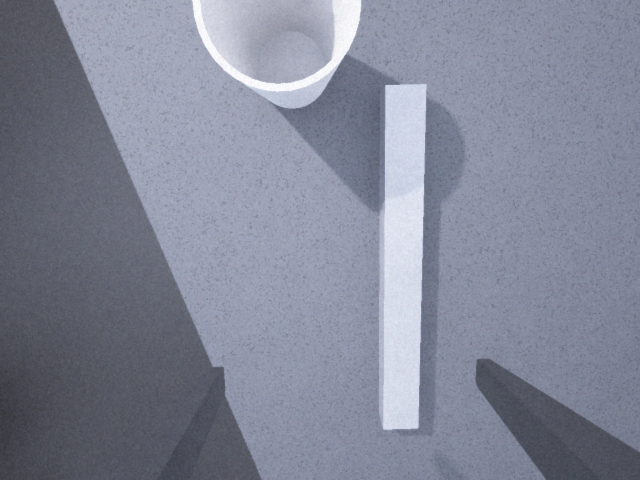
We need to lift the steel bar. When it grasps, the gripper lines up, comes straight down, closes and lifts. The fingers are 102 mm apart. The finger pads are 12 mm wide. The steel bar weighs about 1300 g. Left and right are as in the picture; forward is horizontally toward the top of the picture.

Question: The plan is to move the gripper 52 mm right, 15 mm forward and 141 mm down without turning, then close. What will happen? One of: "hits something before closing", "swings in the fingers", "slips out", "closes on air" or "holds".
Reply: holds
